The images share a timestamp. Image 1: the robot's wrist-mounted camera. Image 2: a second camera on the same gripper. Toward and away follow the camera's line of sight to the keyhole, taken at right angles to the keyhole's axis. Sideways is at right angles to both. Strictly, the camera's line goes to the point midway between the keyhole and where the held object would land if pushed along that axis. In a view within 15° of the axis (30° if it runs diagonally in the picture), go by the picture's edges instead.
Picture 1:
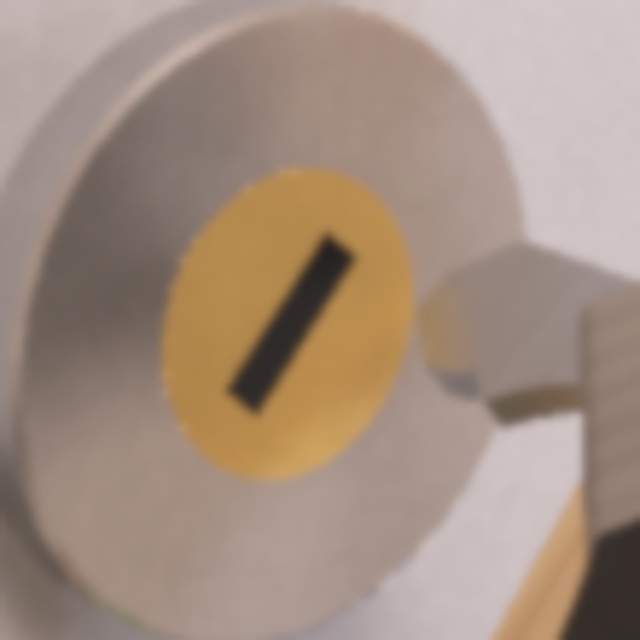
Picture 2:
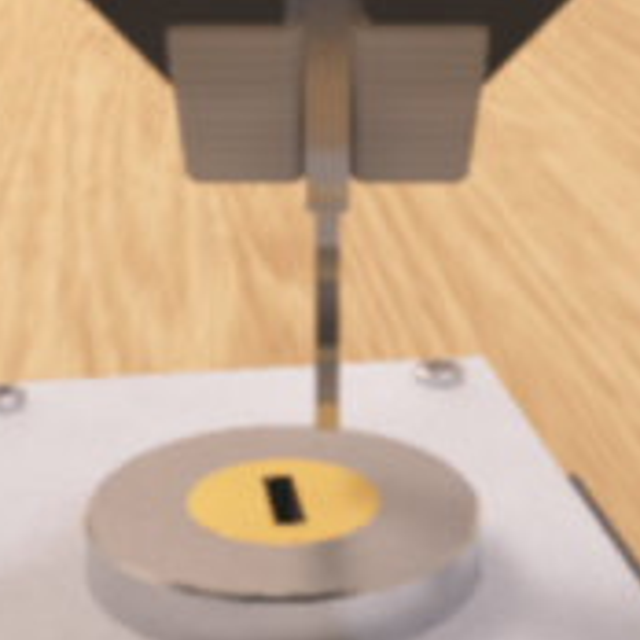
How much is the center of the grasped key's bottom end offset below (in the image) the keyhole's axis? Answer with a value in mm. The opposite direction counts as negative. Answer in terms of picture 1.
-3.3
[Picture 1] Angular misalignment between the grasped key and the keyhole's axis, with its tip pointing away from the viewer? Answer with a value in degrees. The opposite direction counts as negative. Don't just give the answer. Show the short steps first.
Tip at (441, 305)
10 mm back along its center line: (580, 361)
If it were straight, that would be at (580, 361)
The difference has a component of 0.0 px away from the viewer
At about 17.06 px/mm, that's 0.0 / 17.06 = 0.0 mm
Its back end leans asin(0.0 / 10) = 0° that way
So: 0
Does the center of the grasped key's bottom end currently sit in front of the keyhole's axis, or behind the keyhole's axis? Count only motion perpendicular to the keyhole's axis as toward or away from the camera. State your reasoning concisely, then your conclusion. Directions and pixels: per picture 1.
Picture 1: tip at (441, 305), keyhole at (291, 322)
Picture 2: tip at (327, 424), keyhole at (283, 500)
Let g be the gap along the axis, d the offset away from picture 1's camera, and s the offset downward in picture 1
s ≈ -3.3 mm
In picture 1 it looks 6.2 mm out along the axis: 0.61 g + 0.79 d + 0.02 s = 6.2
In picture 2 it looks 5.5 mm out along the axis: 0.9 g + 0.16 d - 0.4 s = 5.5
Solving: g = 3.7 mm, d = 5.0 mm
So: Behind
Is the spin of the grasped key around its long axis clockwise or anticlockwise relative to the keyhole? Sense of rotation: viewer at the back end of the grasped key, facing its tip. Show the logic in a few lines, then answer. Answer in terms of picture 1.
Across its tip, its midline runs from (425, 325) to (457, 285)
Matched to the keyhole, that would run from (428, 328) to (455, 283)
So it's rolled about 9° clockwise
So: Clockwise
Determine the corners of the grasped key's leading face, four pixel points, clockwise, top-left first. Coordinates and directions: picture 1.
(447, 271), (468, 299), (436, 339), (415, 311)
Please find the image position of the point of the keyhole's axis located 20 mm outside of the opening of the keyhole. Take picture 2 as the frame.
(281, 237)
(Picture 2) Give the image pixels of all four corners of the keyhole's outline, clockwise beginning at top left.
(260, 476), (292, 474), (308, 524), (274, 527)
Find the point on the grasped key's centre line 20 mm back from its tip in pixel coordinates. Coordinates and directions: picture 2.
(327, 167)
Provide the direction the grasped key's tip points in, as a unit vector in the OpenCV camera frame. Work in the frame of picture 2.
[0.00, 0.97, 0.26]
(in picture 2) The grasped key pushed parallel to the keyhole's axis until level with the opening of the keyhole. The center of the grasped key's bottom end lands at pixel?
(327, 471)
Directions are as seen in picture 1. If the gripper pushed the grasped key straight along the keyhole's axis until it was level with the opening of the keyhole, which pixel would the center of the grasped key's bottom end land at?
(393, 286)
